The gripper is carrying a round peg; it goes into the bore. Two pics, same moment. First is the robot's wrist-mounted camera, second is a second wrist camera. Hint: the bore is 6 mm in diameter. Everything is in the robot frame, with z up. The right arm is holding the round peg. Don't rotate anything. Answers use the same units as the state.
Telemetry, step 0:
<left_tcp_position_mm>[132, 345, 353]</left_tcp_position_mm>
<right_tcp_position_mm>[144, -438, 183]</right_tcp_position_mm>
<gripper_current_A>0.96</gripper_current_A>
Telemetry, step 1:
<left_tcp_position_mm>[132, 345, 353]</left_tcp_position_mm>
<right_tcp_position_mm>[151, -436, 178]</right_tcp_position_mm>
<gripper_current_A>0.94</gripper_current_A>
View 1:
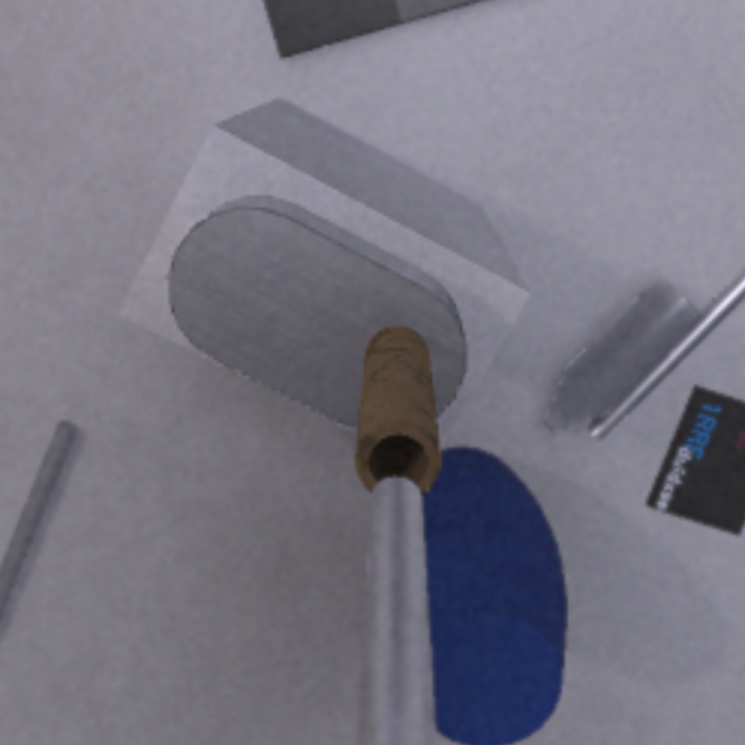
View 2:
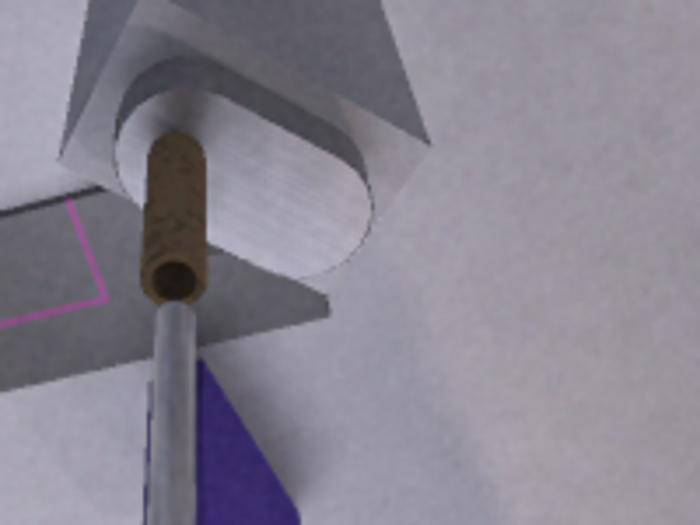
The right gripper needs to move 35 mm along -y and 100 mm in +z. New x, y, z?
[151, -471, 278]
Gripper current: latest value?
0.94 A
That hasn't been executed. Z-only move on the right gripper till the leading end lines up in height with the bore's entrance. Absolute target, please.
[151, -436, 169]
